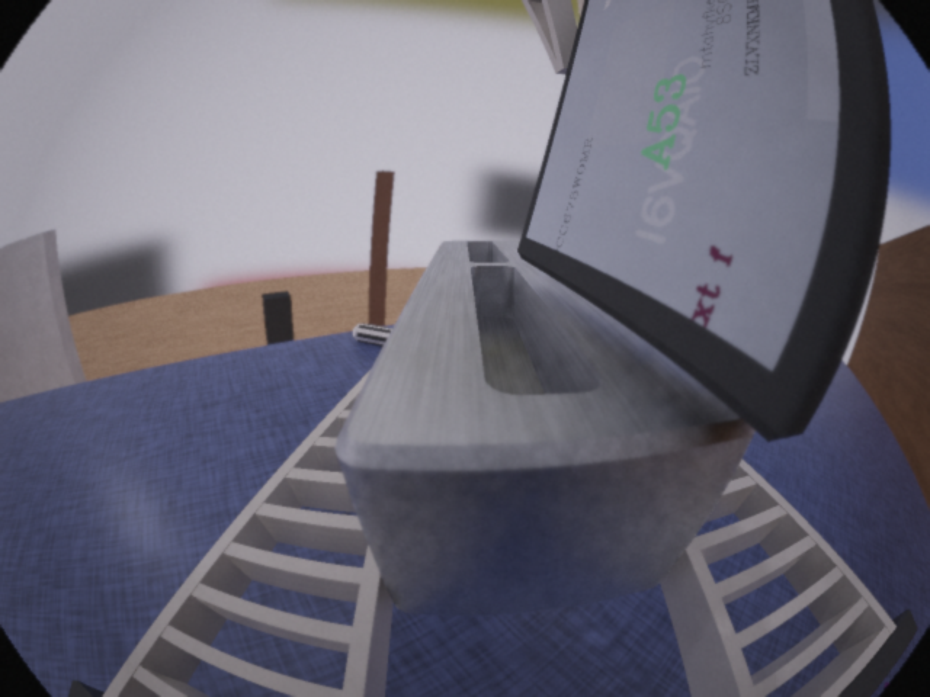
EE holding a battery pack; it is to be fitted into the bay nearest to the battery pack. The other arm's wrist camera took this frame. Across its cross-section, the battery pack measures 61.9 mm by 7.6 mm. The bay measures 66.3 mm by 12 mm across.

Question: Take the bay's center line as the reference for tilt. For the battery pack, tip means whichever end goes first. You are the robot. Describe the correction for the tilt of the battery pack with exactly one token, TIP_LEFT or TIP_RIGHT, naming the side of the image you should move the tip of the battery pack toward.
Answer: TIP_RIGHT
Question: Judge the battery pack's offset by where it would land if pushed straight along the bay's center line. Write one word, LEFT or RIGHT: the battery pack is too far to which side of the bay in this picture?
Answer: RIGHT
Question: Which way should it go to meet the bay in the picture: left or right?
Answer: Left
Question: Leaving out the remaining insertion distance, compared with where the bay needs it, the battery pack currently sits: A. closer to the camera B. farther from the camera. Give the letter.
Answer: A
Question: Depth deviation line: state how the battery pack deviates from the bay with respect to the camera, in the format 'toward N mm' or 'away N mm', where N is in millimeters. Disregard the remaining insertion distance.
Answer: toward 11.5 mm
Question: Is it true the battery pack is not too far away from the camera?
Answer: Yes
